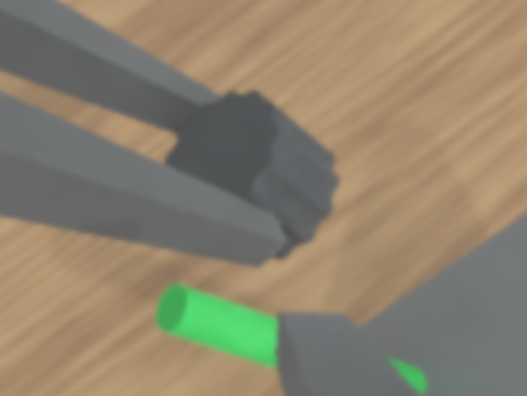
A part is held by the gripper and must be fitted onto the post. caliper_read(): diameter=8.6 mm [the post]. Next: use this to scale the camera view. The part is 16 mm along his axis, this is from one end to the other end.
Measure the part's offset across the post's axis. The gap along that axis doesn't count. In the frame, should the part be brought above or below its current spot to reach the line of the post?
Below
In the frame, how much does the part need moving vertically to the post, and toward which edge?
22.5 mm, toward the bottom edge
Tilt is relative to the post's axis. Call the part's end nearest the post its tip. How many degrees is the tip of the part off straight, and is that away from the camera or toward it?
8°, away from the camera
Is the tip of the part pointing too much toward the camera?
No
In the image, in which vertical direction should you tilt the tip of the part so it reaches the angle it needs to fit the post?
Up
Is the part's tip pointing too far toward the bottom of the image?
Yes
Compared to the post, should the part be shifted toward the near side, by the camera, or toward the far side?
Toward the far side, 22.7 mm.
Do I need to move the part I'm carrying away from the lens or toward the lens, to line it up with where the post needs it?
I need to move it away from the lens.
